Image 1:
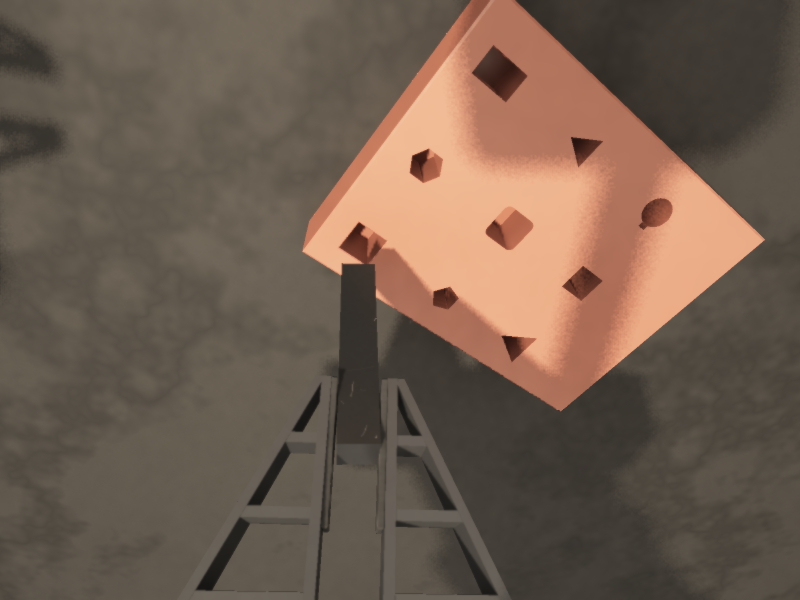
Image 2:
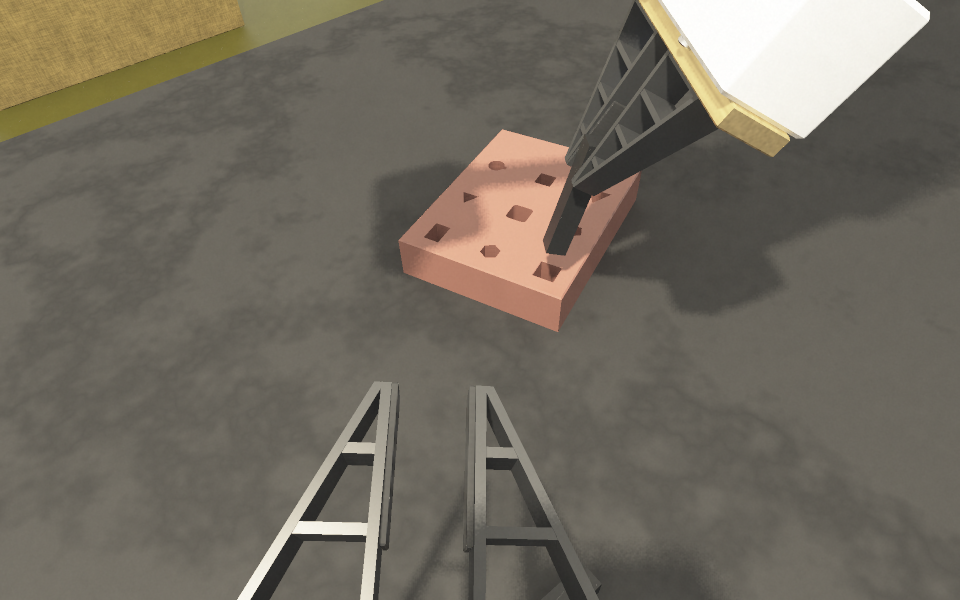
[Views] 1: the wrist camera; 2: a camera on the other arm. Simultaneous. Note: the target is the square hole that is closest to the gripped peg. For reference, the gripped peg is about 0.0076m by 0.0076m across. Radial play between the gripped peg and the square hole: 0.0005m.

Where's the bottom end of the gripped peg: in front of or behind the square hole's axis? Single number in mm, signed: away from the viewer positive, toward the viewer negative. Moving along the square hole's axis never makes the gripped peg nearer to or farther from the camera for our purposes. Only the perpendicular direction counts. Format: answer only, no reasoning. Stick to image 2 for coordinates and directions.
-1

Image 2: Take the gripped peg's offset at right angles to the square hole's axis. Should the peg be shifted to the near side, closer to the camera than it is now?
No

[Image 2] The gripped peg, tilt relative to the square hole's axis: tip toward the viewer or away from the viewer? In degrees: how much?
5° toward

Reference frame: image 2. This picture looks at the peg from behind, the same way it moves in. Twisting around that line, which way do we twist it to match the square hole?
Clockwise.

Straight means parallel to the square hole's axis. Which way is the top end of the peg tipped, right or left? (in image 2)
It's tipped right.
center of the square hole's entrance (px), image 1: (363,244)
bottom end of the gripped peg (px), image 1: (357,275)
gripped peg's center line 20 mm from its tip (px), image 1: (357,342)
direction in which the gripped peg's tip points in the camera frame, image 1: [-0.05, -0.73, 0.68]
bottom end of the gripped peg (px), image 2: (553,247)
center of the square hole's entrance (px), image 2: (547,271)
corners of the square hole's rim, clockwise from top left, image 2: (541,260), (561,267), (552,281), (532,274)
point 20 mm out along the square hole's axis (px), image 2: (550,232)
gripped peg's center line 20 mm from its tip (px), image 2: (571,205)
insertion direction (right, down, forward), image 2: [0.03, 0.68, 0.74]
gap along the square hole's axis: 13 mm
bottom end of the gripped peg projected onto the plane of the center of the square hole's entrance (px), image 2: (551,272)
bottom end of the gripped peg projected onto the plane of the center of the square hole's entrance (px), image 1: (358,250)
